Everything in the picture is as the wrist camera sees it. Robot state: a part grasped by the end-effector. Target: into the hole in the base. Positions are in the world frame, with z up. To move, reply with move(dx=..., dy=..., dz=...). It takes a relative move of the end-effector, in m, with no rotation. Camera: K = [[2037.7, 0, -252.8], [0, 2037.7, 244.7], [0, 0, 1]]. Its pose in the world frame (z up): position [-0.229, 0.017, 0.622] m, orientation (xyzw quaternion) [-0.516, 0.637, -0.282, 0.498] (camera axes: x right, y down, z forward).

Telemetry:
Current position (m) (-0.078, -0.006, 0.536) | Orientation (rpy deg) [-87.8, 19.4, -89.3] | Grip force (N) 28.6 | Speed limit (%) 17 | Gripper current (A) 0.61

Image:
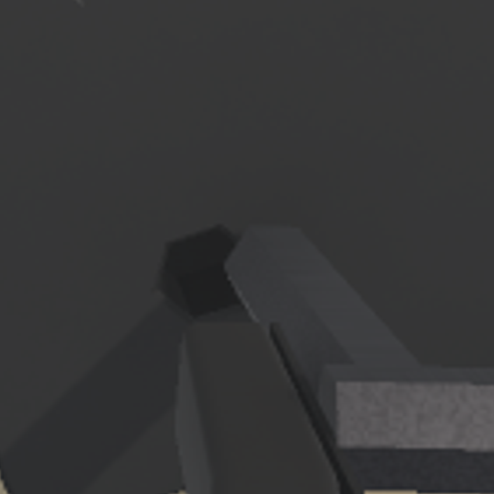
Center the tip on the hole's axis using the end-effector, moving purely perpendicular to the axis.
move(dx=0.000, dy=0.006, dz=0.000)
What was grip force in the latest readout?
28.6 N
